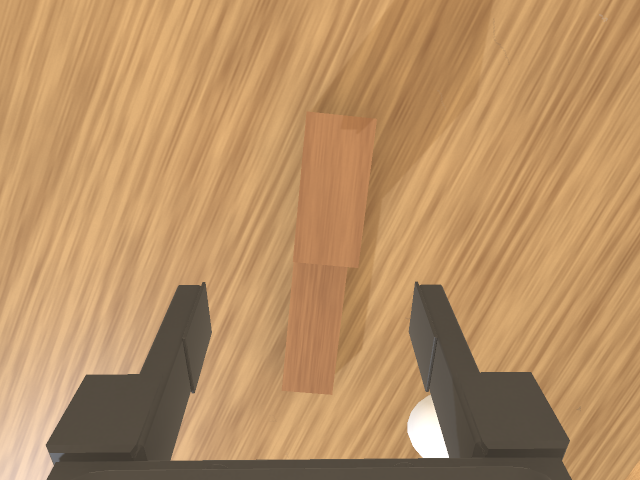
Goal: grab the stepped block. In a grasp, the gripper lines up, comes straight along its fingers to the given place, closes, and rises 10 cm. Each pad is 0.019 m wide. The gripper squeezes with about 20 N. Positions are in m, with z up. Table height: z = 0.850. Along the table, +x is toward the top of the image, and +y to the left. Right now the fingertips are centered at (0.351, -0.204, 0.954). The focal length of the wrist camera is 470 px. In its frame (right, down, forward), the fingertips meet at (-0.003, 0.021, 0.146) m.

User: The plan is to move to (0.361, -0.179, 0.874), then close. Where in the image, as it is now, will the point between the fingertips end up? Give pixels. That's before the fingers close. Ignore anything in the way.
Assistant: (258, 224)

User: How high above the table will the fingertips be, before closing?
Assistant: 0.024 m

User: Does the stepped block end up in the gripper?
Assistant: No
